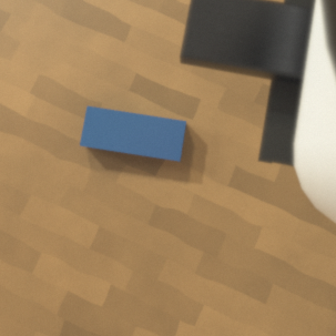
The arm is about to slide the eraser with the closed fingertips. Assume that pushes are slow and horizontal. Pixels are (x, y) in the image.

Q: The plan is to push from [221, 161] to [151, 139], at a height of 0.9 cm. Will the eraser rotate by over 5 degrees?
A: No.
